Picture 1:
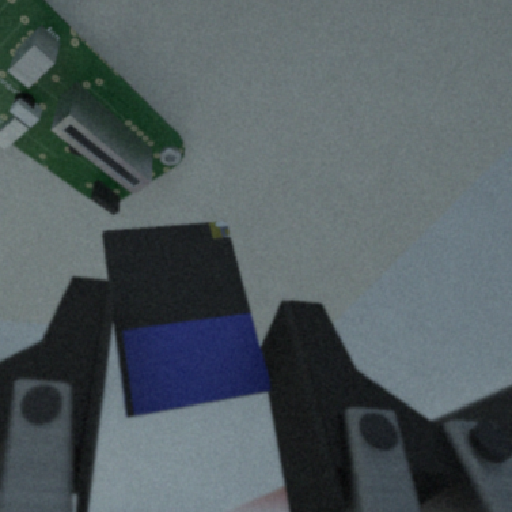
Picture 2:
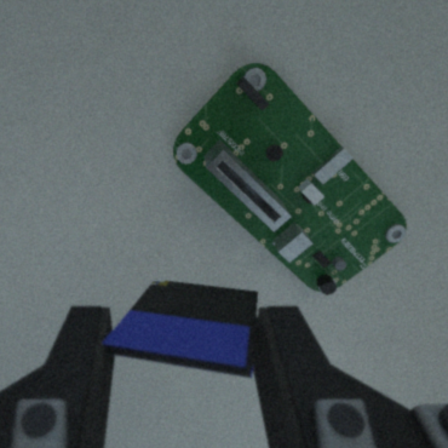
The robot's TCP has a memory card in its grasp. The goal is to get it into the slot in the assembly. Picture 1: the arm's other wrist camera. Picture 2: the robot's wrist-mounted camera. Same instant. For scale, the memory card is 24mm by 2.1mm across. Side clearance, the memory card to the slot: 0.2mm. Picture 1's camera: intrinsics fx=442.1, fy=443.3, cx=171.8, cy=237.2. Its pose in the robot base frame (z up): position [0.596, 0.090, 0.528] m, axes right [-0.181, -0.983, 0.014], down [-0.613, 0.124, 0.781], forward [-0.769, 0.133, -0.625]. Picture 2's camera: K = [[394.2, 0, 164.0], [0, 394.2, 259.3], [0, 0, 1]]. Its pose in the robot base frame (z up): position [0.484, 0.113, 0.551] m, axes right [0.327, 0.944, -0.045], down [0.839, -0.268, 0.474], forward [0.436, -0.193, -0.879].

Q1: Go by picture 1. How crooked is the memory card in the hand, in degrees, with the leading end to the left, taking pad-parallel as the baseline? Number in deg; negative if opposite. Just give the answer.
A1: +14

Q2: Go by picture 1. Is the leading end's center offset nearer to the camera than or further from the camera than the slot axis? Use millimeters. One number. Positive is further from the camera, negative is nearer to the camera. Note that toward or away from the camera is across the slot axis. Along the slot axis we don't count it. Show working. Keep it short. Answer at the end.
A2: Picture 1: leading end at [165, 227], slot at [104, 158]
Picture 2: leading end at [204, 288], slot at [249, 192]
Let g be the gap along the axis, d the offset away from picture 1's camera, and s the offset to the right in picture 1
s ≈ 14.1 mm
In picture 1 it looks 11.2 mm out along the axis: 0.67 g + 0.74 d - 0.07 s = 11.2
In picture 2 it looks 15.7 mm out along the axis: 0.36 g - 0.84 d - 0.41 s = 15.7
Solving: g = 31.5 mm, d = -12.1 mm
=> -12.1

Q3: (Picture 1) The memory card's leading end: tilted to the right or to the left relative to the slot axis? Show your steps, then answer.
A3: Leading end at [165, 227]
30 mm back along its center line: [198, 391]
If it were straight, that would be at [166, 383]
The difference has a component of 37.5 px to the right
At about 6.41 px/mm, that's 37.5 / 6.41 = 5.9 mm
Its rear end leans asin(5.9 / 30) = 11° that way, so its leading end points to the left
=> Left

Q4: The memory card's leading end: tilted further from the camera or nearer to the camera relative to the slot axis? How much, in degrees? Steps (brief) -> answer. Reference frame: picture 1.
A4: If it were straight, the memory card would be seen about 50° from end-on
It's seen about 63° from end-on
Its rear end leans 63 - 50 = 13° further from the camera, so its leading end points nearer to the camera
=> Nearer, 13 deg

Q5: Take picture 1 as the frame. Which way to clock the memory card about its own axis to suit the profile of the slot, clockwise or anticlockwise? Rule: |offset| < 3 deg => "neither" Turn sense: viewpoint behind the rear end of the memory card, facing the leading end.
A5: Clockwise
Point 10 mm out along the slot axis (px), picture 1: [101, 186]
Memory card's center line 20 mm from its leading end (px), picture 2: [188, 326]
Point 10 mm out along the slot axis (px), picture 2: [255, 205]
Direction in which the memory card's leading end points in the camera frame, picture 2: [0.24, -0.28, 0.93]
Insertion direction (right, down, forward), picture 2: [0.04, -0.47, 0.88]
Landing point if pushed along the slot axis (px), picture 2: [200, 232]
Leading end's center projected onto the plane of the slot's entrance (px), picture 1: [164, 123]
